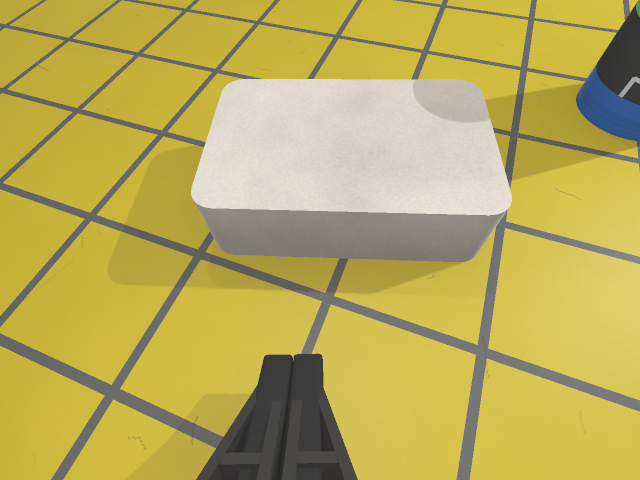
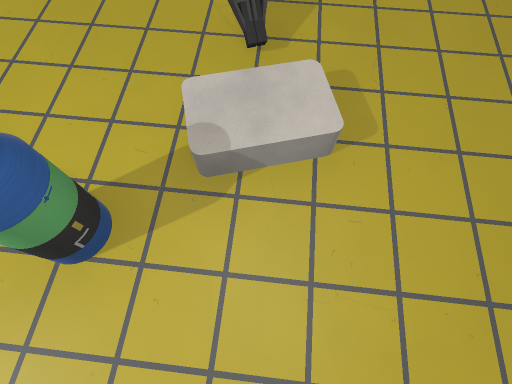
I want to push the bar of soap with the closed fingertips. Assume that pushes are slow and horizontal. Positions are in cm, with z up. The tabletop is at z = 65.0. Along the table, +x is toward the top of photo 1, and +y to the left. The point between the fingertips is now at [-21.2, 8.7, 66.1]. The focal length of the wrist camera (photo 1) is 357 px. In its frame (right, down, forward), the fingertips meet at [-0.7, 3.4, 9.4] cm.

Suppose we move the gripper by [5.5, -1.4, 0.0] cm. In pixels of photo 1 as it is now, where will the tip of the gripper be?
[341, 201]

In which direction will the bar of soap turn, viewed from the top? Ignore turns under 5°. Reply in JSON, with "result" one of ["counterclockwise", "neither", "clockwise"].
{"result": "neither"}

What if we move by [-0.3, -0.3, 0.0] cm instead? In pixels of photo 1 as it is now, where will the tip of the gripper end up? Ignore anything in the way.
[303, 382]

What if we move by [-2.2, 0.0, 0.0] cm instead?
[290, 468]
